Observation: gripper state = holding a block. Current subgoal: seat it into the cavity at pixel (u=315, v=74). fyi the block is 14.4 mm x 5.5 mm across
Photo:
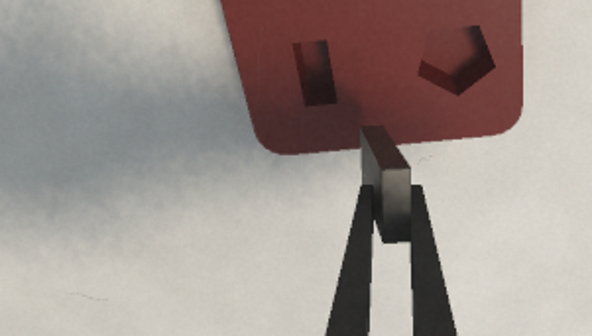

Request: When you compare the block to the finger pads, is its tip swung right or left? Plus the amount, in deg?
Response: Left, 8°
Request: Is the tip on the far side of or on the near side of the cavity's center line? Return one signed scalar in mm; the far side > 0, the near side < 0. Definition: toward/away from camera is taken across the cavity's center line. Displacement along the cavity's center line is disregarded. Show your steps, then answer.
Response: Tip at (372, 155), cavity at (315, 74)
Gap along the axis ≈ 14.3 mm
Pushed straight in, it lands at (373, 124)
Its miss has a component of 43.3 px to the far side
Scale that way ≈ 3.52 px/mm
Offset = 43.3 / 3.52 = 12.3 mm
=> 12.3
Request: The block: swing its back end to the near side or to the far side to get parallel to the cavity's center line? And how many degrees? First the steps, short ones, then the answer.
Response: Tip at (372, 155)
30 mm back along its center line: (390, 192)
If it were straight, that would be at (369, 236)
The difference has a component of 40.2 px to the near side
At about 4.04 px/mm, that's 40.2 / 4.04 = 10.0 mm
Its back end leans asin(10.0 / 30) = 19° that way, so its tip points to the far side
=> Far side, 19°
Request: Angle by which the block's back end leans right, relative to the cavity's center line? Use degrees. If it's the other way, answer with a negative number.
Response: 5
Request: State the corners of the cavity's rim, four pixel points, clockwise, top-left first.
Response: (291, 43), (326, 39), (337, 103), (304, 106)
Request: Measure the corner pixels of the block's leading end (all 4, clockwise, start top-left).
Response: (359, 126), (382, 124), (384, 183), (361, 184)
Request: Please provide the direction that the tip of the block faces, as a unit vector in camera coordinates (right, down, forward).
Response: [-0.12, -0.24, 0.96]
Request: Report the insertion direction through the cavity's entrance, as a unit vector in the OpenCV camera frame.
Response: [0.01, -0.54, 0.84]
